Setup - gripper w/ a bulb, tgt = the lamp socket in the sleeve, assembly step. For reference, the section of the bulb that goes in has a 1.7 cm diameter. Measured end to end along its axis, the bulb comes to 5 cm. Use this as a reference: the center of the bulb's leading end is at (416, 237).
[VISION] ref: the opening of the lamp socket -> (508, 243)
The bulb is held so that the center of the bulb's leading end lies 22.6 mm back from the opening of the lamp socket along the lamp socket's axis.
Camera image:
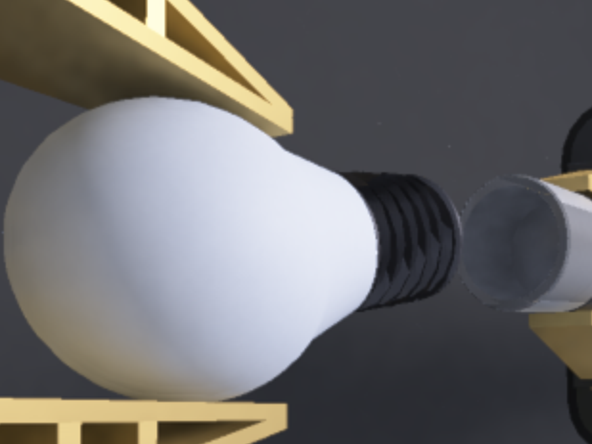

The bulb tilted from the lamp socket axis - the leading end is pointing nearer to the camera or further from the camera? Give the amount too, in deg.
Nearer, 2.3°
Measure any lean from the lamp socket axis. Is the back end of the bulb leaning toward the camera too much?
No
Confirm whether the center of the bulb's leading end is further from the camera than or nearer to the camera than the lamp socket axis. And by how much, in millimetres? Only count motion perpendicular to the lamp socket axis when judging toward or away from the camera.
Further, 1.4 mm
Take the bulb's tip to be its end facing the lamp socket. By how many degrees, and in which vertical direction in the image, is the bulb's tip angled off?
8.9° up
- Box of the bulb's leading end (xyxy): [374, 178, 461, 294]
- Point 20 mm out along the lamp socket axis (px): (437, 230)
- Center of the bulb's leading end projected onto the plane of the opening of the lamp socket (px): (499, 251)
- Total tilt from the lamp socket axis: 9.2°
